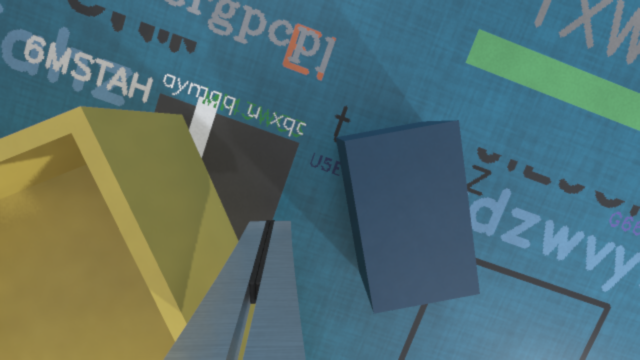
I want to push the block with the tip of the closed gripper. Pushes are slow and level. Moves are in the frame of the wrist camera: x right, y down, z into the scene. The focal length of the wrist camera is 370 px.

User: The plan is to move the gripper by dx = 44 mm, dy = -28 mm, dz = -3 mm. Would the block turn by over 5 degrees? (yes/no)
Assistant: yes

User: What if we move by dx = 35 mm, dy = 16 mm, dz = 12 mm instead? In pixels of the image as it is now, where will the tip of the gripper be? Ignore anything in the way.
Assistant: [368, 267]

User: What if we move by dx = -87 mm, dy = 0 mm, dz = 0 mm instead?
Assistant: [14, 227]

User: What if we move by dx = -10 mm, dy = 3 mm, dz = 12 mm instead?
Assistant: [247, 232]
